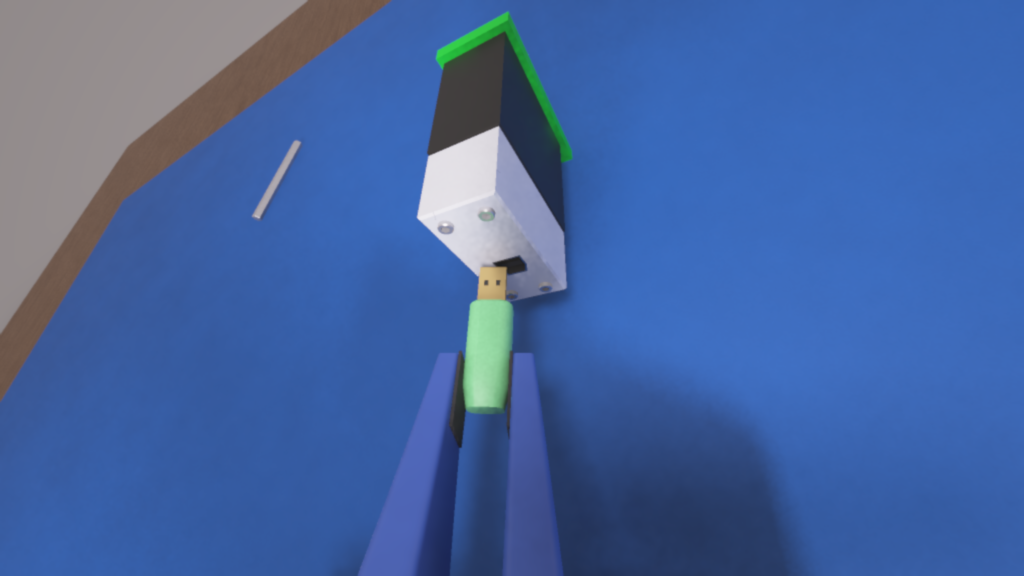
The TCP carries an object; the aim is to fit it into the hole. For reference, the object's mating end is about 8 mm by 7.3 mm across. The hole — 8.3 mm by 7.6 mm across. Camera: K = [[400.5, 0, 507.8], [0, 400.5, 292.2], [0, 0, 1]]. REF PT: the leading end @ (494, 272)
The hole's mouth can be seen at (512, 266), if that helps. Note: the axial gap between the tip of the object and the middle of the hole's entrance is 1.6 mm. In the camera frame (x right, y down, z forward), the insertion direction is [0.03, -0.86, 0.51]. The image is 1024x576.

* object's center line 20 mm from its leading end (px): (490, 332)
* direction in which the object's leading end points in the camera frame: [0.04, -0.88, 0.48]
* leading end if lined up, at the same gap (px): (511, 270)
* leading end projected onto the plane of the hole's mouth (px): (494, 268)
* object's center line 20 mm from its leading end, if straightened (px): (491, 331)

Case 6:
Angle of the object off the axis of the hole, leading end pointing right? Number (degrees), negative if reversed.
1

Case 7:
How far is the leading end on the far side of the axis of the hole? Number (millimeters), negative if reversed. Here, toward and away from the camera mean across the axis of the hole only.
1.8

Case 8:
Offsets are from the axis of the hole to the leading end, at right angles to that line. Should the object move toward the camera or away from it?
toward

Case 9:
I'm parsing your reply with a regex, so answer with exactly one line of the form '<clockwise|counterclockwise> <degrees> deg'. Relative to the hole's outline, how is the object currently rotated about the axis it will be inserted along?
clockwise 23 deg

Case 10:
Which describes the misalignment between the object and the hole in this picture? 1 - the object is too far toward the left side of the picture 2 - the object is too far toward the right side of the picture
1

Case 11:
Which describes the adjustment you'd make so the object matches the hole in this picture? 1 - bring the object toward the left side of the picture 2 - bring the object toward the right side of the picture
2
